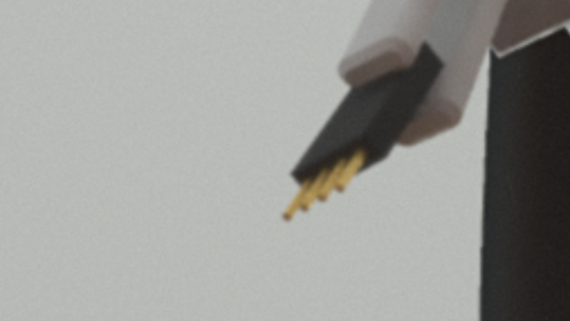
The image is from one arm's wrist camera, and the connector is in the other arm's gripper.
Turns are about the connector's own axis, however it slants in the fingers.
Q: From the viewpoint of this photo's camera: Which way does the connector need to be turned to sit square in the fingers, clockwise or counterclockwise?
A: clockwise
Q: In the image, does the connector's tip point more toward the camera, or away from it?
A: toward
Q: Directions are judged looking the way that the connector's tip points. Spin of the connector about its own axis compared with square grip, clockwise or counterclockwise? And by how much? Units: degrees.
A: clockwise, 5°
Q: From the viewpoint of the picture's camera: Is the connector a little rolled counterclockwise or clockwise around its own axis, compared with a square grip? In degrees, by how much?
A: counterclockwise, 5°
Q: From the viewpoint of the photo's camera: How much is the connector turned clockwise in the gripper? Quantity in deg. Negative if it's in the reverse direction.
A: -5
